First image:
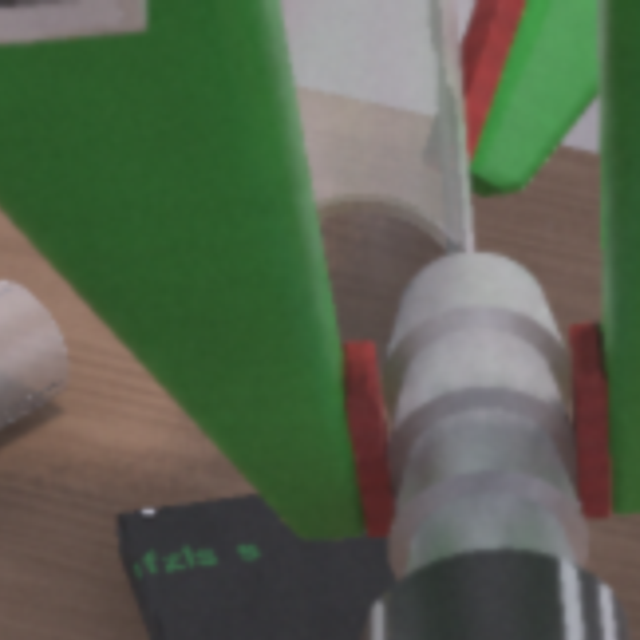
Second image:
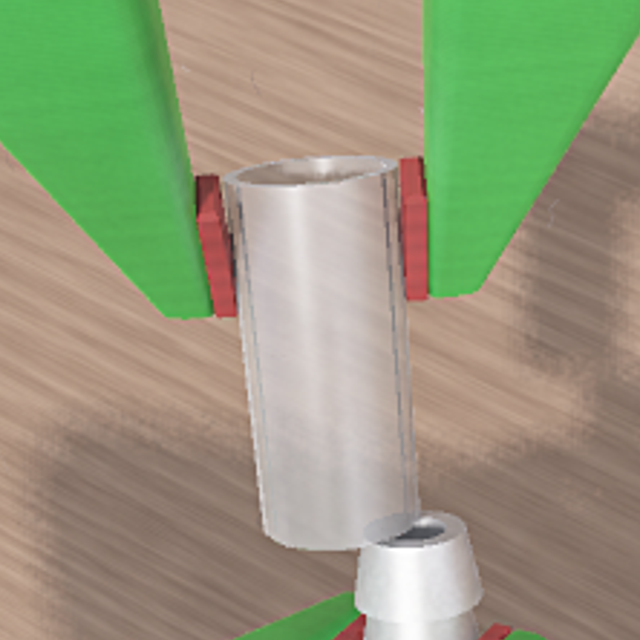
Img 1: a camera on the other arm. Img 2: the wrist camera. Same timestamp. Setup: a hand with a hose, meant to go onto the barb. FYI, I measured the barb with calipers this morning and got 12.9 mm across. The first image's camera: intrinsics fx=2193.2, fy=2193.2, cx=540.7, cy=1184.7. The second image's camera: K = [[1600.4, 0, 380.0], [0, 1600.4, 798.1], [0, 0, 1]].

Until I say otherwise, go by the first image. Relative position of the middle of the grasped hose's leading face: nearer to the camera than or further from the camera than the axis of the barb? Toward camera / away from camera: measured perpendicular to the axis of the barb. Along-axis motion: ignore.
Nearer

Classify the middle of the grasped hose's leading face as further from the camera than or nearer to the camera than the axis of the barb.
Nearer

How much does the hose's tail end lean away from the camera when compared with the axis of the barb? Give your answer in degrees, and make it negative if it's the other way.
0

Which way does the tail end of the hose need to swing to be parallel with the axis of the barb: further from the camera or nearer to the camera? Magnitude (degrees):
0°
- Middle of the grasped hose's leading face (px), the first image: (363, 296)
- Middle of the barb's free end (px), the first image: (472, 314)
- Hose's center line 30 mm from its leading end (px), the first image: (353, 25)
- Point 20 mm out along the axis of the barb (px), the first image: (459, 129)
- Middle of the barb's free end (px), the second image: (413, 528)
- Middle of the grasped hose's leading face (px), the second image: (341, 522)
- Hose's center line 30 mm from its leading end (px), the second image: (313, 205)
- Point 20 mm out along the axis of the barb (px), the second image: (400, 321)
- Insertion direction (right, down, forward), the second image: [0.07, 0.86, 0.50]
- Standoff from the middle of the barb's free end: 0.1 mm
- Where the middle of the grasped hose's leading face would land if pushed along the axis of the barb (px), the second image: (341, 524)
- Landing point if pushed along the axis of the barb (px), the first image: (363, 298)

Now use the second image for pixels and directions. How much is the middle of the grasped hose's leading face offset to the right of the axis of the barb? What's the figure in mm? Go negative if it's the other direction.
-7.0
